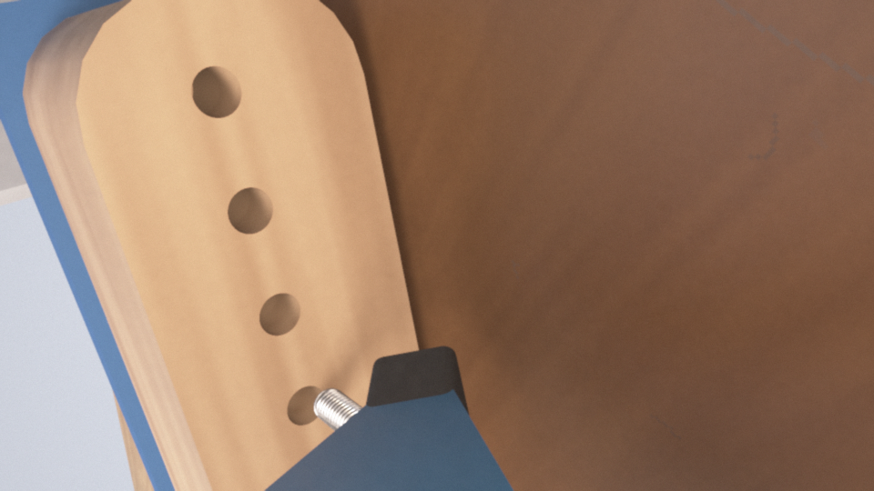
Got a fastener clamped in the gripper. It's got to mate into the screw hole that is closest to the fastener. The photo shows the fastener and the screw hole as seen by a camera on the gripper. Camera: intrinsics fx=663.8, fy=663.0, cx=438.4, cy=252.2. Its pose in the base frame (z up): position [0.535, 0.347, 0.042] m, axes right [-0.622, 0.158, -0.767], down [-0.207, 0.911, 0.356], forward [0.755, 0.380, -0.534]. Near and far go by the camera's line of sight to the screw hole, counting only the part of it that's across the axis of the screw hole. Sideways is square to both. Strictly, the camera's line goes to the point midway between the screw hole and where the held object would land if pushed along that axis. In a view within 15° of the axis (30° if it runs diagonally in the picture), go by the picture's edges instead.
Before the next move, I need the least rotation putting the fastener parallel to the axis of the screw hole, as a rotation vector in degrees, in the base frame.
[0, -3, -4]
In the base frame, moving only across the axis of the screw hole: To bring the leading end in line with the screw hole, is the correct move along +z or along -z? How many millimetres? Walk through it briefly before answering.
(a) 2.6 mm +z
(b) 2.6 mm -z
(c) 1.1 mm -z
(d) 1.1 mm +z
Move down in the image ≈ 1.8 mm, along [0.00, 0.49, 0.87]
Move farther from the camera ≈ -2.1 mm, along [0.00, 0.87, -0.49]
z: 1.8 × 0.87 + -2.1 × -0.49 = 2.6 mm
So: a
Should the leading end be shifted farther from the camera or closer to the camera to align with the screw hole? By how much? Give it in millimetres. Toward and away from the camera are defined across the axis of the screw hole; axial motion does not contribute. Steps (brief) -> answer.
Leading end at (328, 403), screw hole at (306, 405)
Gap along the axis ≈ 0.3 mm
Pushed straight in, it lands at (327, 402)
Its miss has a component of 14.2 px farther from the camera
Scale that way ≈ 6.66 px/mm
Offset = 14.2 / 6.66 = 2.1 mm
So: closer, 2.1 mm
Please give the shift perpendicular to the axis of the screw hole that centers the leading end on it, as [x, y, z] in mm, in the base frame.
[0.0, -1.0, 2.6]
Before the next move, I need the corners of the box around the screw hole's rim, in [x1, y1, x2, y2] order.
[287, 385, 324, 425]
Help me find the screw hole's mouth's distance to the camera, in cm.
8.1 cm
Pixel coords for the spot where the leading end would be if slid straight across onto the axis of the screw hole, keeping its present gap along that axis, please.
(307, 406)
